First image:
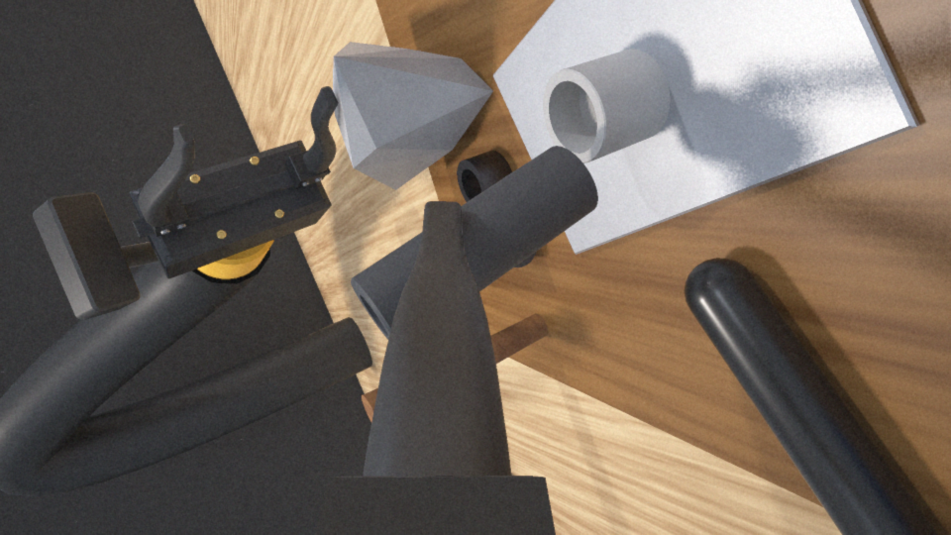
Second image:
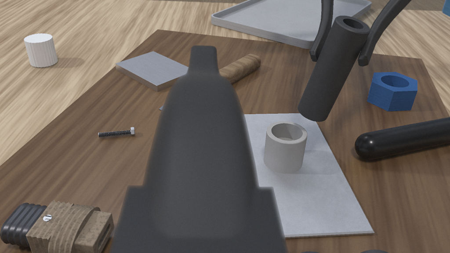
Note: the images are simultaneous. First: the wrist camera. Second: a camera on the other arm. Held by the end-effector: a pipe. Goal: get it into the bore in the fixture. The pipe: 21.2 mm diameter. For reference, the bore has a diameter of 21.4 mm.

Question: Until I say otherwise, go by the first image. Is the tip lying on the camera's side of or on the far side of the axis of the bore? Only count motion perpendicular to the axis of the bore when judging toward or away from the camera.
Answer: Camera's side
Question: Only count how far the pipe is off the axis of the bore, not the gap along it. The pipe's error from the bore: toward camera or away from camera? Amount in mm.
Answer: Toward camera, 7.2 mm.
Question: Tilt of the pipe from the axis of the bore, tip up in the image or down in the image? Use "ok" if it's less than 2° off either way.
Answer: Up
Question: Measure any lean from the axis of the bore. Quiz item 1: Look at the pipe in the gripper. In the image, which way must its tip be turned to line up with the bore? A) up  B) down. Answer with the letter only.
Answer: B
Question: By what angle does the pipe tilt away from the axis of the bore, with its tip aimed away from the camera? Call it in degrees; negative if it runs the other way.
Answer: -6
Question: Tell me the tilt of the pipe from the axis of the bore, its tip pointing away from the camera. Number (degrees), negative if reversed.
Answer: -6
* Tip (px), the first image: (570, 179)
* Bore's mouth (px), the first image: (571, 117)
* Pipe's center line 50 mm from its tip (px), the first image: (424, 280)
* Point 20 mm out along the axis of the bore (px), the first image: (517, 137)
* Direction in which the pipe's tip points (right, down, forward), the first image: [0.79, -0.55, 0.28]
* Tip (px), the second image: (312, 111)
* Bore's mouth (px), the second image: (286, 131)
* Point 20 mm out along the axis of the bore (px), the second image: (290, 106)
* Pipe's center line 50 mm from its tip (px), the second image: (342, 47)
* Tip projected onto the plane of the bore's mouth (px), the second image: (309, 127)
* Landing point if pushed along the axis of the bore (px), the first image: (605, 165)
